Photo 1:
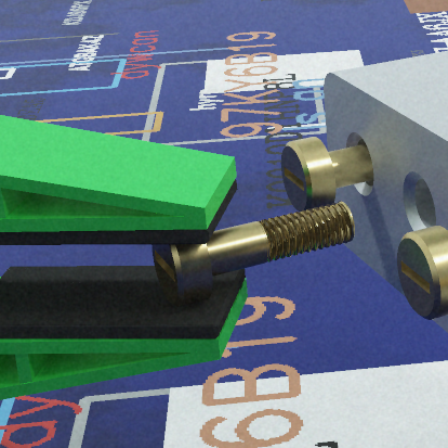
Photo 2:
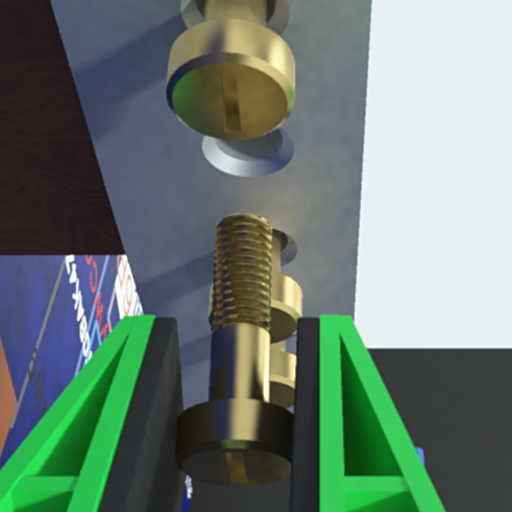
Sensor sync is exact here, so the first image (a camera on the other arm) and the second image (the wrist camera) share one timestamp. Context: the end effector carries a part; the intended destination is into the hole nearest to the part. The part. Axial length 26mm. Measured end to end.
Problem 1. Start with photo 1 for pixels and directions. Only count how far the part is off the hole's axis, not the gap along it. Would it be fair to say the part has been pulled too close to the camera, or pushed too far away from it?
pushed
